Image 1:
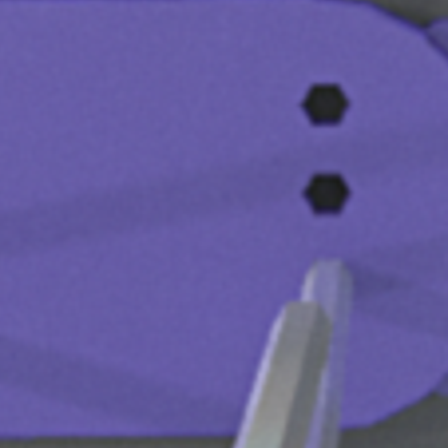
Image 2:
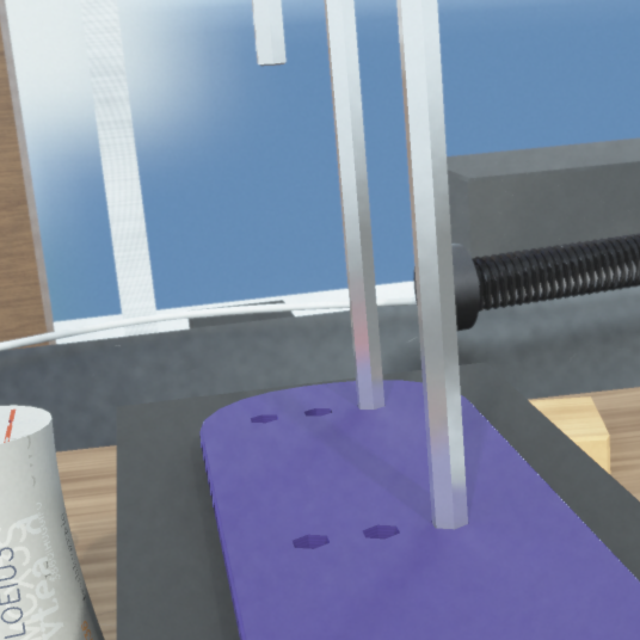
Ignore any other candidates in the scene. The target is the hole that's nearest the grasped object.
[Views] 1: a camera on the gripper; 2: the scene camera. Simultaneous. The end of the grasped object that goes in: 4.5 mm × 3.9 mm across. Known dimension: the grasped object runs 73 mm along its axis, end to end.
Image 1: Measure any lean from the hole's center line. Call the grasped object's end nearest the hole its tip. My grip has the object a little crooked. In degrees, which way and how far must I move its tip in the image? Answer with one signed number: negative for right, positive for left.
2°
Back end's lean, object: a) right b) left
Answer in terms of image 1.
b
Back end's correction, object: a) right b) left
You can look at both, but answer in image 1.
a
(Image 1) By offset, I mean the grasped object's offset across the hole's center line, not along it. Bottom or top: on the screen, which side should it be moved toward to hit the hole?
bottom
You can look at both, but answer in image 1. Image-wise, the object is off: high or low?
High
